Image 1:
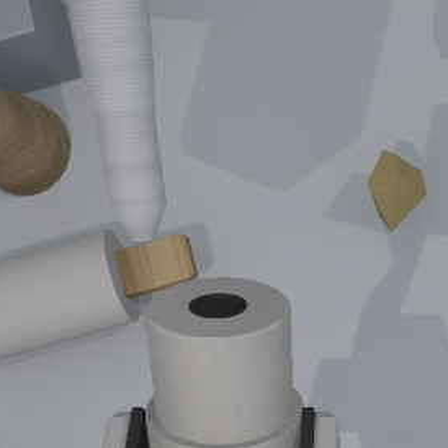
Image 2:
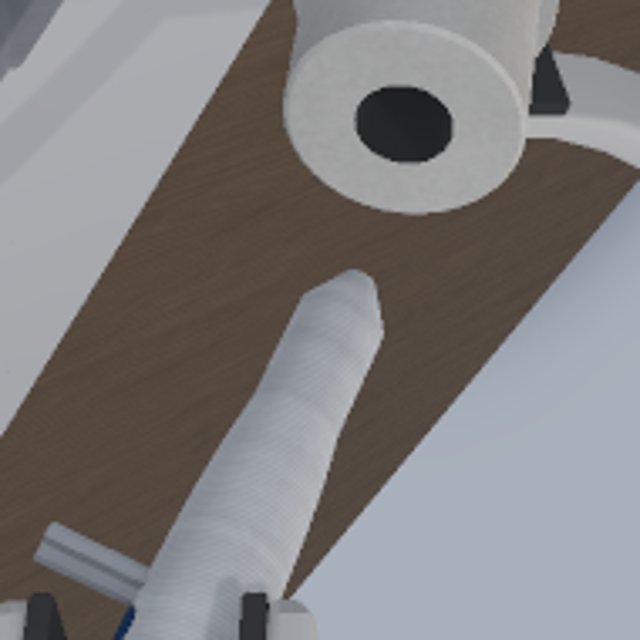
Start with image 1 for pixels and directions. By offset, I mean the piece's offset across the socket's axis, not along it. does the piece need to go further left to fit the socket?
no
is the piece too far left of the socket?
yes
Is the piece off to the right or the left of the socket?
It's off to the left.
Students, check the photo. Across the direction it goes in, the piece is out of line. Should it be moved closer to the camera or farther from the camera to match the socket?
Closer
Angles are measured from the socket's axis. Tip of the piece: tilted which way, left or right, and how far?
2° to the right
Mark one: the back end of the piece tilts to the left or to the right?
left
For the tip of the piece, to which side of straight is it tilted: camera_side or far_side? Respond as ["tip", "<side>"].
["tip", "camera_side"]
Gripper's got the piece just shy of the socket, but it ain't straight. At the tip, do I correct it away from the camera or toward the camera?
Away
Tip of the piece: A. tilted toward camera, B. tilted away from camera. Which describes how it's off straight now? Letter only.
A
